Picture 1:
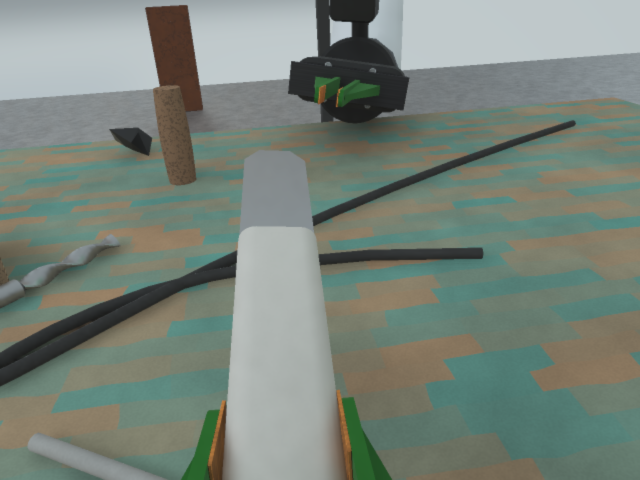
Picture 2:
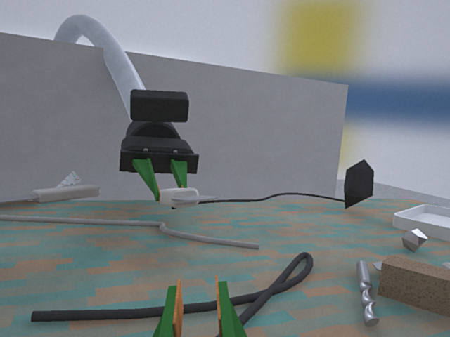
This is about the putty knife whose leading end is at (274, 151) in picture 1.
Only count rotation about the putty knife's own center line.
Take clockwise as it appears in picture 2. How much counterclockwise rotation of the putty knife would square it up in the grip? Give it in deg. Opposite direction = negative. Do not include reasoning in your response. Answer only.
-7
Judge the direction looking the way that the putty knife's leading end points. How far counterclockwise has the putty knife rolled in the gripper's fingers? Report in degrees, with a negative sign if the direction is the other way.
-7
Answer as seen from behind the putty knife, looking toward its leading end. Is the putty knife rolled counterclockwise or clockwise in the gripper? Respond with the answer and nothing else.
Clockwise
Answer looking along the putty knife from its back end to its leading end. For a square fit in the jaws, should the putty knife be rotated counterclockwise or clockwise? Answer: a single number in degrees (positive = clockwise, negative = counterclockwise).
-7
